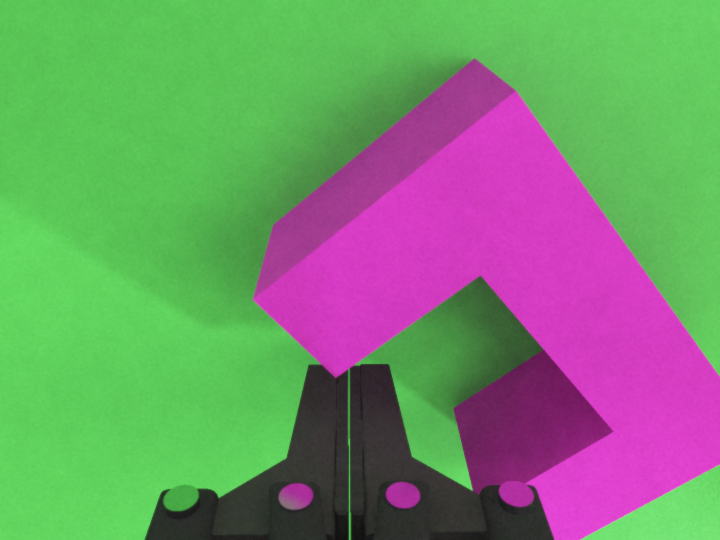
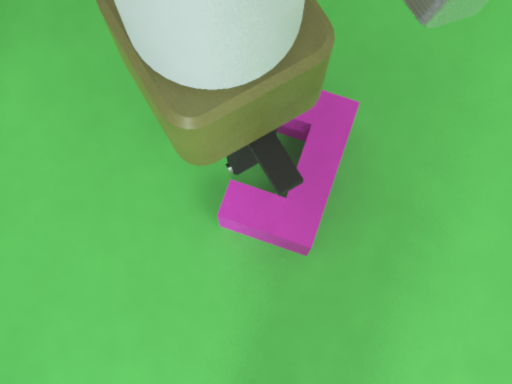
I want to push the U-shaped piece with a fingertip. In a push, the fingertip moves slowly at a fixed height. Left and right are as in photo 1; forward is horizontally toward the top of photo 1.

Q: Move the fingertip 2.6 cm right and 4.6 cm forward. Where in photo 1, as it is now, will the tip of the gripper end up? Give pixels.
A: (513, 164)

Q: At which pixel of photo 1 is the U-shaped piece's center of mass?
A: (525, 314)

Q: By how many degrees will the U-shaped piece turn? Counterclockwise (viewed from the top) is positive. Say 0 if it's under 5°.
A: -43

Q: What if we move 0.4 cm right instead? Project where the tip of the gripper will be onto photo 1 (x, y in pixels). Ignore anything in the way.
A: (370, 400)

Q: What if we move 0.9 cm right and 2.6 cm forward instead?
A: (401, 279)
